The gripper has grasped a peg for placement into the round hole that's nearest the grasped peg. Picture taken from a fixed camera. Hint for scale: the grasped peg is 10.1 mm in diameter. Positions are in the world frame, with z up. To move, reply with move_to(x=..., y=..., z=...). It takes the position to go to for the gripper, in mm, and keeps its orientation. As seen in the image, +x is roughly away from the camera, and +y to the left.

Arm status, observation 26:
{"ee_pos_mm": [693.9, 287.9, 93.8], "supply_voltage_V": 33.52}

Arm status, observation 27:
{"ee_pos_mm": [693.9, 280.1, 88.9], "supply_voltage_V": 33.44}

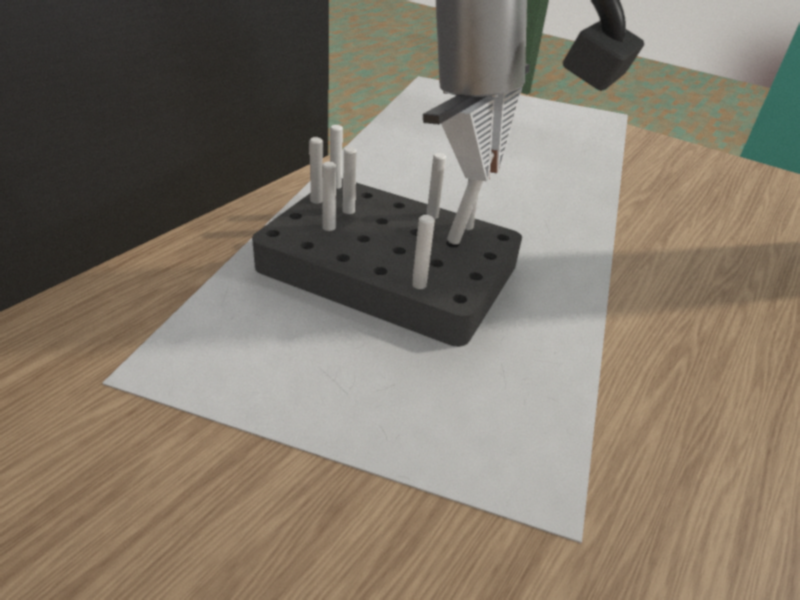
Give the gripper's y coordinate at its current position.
280.1
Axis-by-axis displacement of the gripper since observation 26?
[0.0, -7.8, -4.9]
